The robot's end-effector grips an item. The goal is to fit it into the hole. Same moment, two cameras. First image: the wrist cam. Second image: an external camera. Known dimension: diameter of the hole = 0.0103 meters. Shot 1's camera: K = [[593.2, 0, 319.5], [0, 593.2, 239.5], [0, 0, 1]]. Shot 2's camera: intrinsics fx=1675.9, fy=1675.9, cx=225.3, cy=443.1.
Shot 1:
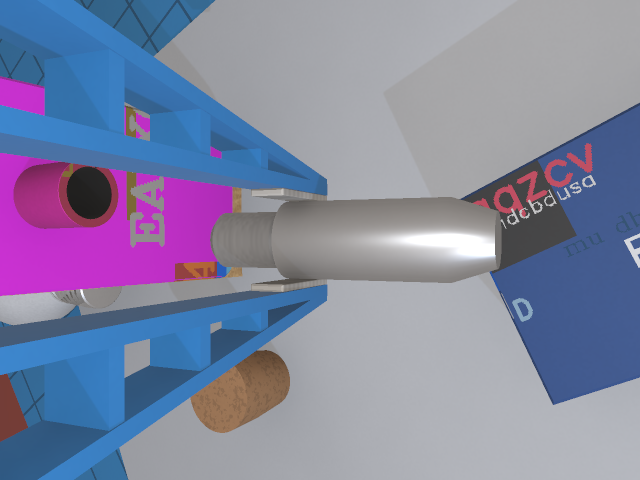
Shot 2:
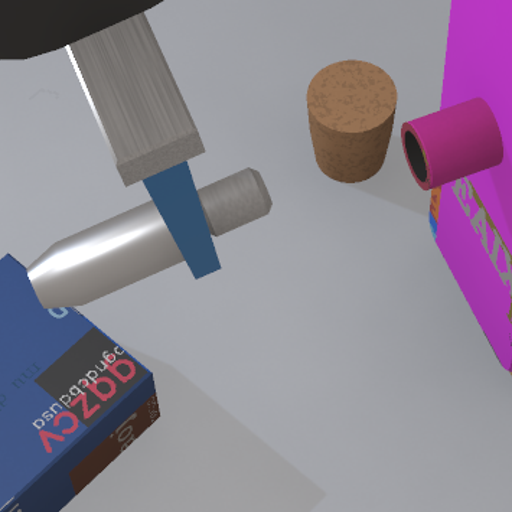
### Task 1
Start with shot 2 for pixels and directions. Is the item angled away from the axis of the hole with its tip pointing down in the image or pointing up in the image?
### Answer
Up
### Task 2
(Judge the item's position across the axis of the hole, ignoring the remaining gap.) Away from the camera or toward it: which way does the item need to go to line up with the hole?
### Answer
toward
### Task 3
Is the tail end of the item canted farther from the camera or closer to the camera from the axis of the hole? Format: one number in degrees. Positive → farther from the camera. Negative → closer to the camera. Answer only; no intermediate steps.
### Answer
7.9
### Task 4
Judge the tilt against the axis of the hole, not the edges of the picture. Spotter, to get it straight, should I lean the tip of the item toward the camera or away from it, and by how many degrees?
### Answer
Away from the camera, 7.9°
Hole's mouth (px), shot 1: (89, 192)
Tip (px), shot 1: (220, 239)
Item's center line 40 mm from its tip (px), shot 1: (439, 239)
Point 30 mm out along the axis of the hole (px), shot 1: (202, 183)
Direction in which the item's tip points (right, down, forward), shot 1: [-0.92, 0.00, 0.40]
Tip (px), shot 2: (265, 187)
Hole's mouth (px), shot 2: (415, 156)
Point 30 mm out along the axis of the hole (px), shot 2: (269, 208)
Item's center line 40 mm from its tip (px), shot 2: (77, 270)
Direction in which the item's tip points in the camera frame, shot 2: [0.92, -0.40, -0.03]
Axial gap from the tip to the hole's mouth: 27.2 mm
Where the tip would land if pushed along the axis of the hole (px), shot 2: (393, 142)
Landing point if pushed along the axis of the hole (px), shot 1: (121, 241)
